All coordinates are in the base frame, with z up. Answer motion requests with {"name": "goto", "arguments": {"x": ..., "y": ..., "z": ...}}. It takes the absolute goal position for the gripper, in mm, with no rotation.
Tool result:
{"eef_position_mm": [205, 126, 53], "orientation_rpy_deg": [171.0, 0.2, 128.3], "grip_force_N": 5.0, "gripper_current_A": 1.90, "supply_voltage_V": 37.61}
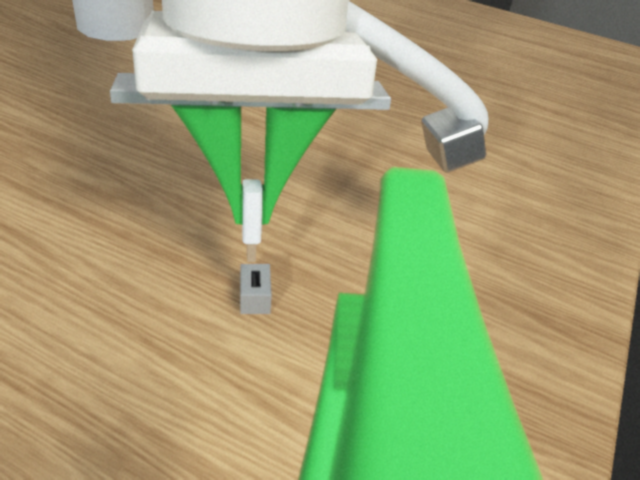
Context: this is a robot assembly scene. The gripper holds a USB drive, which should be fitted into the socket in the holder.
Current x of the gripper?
205
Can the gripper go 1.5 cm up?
{"name": "goto", "arguments": {"x": 205, "y": 126, "z": 68}}
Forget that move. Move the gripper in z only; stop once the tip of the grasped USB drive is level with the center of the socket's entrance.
{"name": "goto", "arguments": {"x": 205, "y": 126, "z": 37}}
